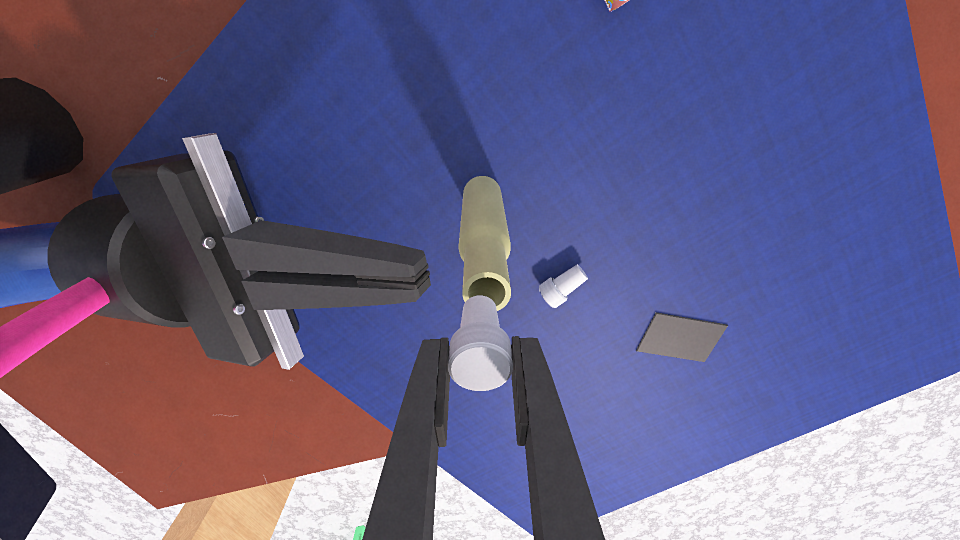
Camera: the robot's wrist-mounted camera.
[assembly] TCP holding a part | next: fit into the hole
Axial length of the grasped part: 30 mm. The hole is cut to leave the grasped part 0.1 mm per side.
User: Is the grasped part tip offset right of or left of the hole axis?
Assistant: Left
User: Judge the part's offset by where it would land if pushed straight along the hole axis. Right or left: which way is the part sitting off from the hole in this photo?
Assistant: left
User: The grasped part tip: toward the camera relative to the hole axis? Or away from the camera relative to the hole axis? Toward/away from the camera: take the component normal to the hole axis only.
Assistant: Away
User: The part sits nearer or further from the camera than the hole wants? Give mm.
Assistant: Further, 2.5 mm.
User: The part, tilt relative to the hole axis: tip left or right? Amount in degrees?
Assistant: 0.0 degrees
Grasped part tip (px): (479,309)
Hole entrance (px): (486,293)
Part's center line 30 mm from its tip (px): (480,369)
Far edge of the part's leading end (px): (480,322)
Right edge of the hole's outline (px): (505,292)
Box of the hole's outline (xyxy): [468, 277, 505, 308]
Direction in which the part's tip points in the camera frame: [-0.01, -0.49, 0.87]
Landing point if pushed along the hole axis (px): (479,299)
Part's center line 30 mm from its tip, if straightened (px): (480,369)
